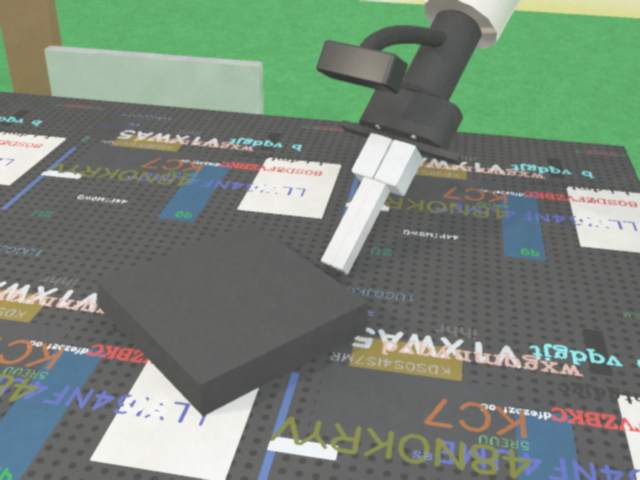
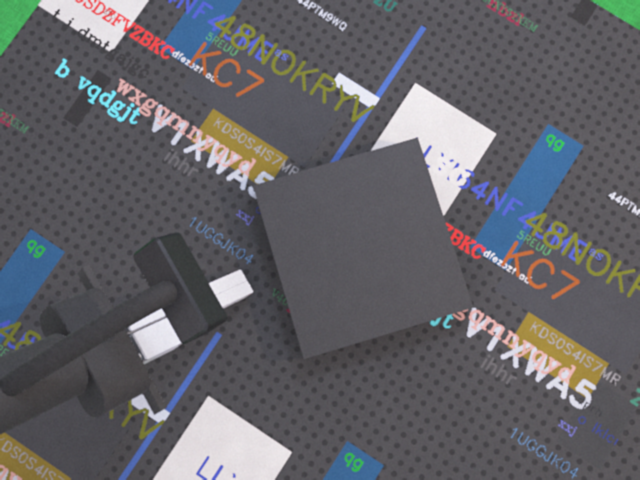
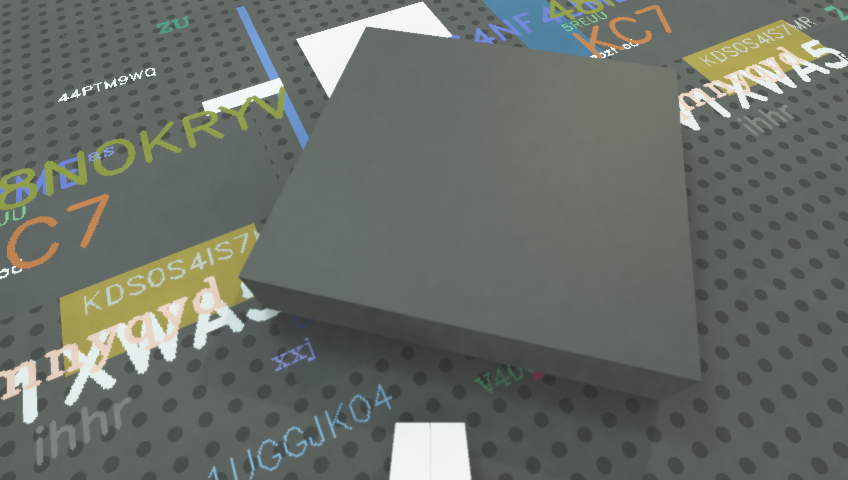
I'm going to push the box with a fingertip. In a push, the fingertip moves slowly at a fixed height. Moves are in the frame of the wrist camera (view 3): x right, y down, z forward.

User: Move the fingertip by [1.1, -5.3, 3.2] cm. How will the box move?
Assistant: It slides along with almost no turn.
